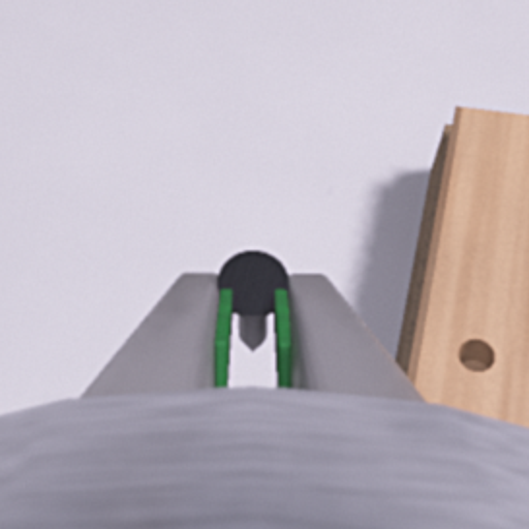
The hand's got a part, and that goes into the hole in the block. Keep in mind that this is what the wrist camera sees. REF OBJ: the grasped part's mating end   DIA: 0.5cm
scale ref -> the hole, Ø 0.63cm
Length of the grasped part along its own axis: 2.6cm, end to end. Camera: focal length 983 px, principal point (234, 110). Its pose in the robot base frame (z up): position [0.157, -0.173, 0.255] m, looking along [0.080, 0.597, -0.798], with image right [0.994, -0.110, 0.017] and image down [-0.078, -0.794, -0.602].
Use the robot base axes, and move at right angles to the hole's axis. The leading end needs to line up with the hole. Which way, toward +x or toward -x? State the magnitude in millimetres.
37.7 mm +x
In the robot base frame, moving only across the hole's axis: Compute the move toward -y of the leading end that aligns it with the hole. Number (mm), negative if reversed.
3.6
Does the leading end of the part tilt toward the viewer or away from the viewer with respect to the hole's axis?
away
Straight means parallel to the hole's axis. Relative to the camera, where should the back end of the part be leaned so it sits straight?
Away from the camera
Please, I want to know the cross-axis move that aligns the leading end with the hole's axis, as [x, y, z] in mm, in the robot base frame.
[37.7, -3.6, 5.6]
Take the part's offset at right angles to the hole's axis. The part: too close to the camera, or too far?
Too close
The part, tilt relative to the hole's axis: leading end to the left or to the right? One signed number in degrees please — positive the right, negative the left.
-7
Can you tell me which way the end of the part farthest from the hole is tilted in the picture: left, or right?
Right
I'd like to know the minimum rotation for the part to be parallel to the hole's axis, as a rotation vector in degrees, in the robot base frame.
[-4, -6, 0]
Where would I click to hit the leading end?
(252, 350)
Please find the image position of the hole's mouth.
(476, 355)
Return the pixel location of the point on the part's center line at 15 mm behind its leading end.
(253, 313)
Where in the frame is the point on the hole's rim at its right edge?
(495, 354)
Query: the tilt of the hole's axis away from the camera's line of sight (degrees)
26
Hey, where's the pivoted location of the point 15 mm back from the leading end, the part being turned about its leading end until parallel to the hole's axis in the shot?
(241, 309)
